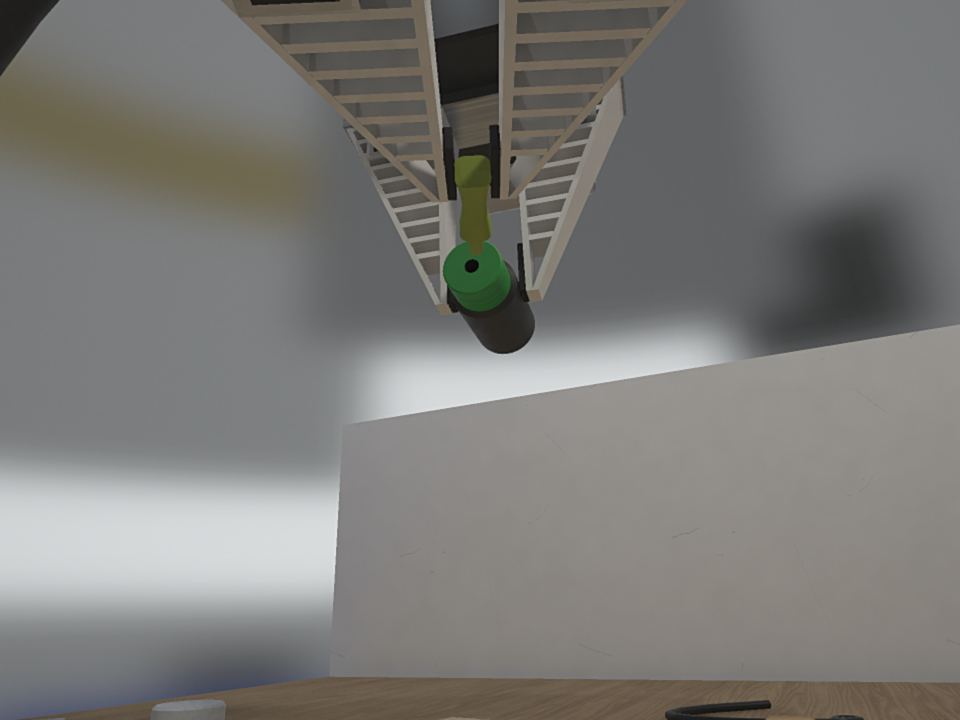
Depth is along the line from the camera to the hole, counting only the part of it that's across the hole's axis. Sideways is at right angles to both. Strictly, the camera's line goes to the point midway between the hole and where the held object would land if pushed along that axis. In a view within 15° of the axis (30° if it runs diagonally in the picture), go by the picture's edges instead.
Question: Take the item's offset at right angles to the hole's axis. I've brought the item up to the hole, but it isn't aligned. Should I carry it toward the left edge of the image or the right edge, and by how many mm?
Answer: The left edge, 3.1 mm
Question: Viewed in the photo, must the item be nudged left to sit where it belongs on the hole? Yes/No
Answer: Yes
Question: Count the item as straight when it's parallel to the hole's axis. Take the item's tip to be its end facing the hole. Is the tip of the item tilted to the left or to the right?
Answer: The tip is tilted to the left.
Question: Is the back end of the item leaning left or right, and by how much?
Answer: Right, 12.6°
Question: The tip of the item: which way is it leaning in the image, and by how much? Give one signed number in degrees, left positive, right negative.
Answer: 12.6°
